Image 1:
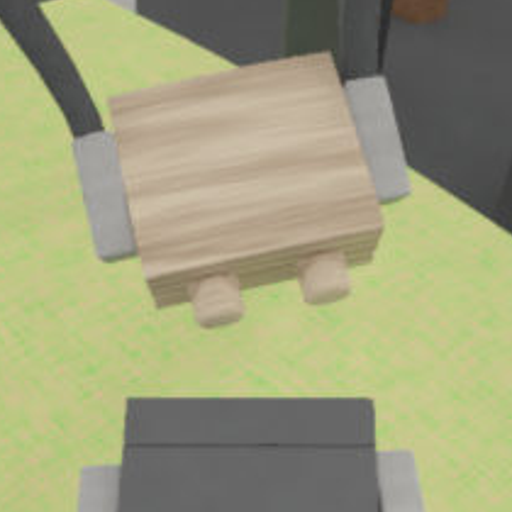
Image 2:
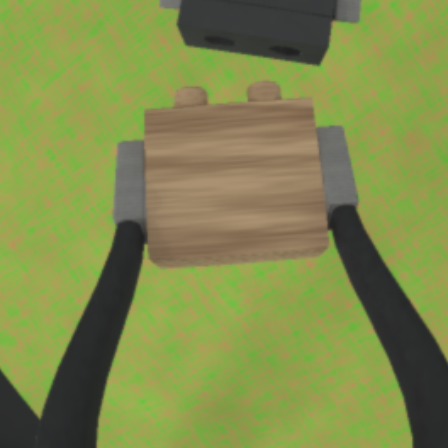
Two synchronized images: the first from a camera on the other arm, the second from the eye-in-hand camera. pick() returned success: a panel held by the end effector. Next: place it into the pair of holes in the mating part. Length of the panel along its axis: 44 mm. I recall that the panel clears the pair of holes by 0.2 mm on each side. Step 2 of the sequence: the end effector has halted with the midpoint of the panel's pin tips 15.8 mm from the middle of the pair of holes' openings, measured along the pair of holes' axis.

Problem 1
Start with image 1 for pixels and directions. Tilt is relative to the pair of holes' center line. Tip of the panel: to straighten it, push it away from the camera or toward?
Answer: Toward
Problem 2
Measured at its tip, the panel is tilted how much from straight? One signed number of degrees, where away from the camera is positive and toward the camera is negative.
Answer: +13°
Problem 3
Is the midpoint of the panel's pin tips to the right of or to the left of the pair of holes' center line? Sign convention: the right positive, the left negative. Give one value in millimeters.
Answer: +4
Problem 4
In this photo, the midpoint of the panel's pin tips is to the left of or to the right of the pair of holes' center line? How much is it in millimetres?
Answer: 4 mm right
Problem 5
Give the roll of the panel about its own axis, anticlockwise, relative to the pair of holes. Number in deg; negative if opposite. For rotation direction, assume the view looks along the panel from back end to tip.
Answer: 0
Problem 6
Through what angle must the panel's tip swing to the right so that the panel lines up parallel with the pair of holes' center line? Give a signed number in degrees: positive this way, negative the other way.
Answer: -14
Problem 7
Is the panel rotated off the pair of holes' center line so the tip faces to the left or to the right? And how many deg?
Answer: 14° right
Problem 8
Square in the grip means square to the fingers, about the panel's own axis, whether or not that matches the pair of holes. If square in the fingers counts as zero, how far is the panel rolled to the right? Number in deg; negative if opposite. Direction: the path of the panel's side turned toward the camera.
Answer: 0
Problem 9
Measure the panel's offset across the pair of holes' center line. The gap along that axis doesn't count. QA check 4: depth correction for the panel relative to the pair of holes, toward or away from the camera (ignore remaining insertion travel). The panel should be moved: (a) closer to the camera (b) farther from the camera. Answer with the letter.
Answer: b
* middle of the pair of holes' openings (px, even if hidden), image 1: (251, 423)
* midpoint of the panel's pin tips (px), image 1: (275, 309)
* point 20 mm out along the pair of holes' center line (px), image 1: (253, 324)
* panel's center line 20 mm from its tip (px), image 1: (249, 205)
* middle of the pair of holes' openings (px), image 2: (252, 46)
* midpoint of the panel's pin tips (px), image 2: (226, 89)
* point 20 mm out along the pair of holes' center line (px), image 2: (241, 114)
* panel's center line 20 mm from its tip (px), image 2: (232, 163)
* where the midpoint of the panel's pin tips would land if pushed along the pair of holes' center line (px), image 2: (236, 31)
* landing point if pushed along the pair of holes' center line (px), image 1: (275, 392)
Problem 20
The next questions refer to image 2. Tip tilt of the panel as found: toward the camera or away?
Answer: As found, the tip is tilted 14° away from the camera.
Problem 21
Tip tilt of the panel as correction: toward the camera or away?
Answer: As correction, the tip should be tilted 14° toward the camera.
